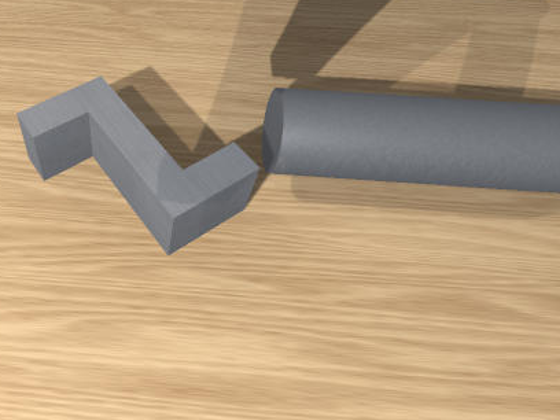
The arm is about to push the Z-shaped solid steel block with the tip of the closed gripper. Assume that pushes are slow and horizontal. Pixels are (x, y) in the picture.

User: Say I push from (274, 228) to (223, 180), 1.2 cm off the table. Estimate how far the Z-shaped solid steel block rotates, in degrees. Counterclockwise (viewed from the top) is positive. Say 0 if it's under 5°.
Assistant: 13
